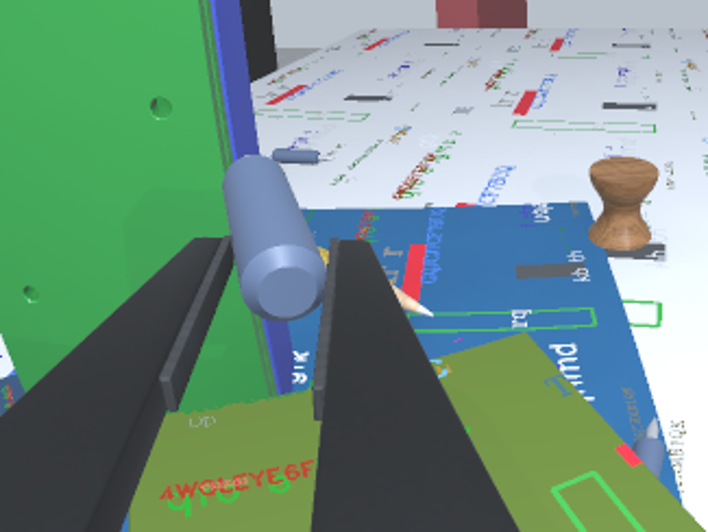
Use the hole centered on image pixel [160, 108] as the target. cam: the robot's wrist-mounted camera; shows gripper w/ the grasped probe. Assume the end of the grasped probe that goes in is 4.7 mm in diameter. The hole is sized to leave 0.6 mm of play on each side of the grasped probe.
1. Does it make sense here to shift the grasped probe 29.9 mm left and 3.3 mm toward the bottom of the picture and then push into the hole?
Not yet. Swing the grasped probe's back end 12° left, pivoting on its leading end. Then make that move, and guide it straight in.
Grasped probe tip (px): (246, 156)
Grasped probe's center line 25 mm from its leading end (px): (260, 205)
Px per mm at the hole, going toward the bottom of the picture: 3.5
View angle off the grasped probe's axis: 20°
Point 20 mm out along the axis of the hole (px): (140, 132)
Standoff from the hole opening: 44.9 mm
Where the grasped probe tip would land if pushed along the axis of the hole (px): (266, 96)
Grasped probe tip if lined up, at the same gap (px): (108, 169)
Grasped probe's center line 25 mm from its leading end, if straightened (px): (228, 209)
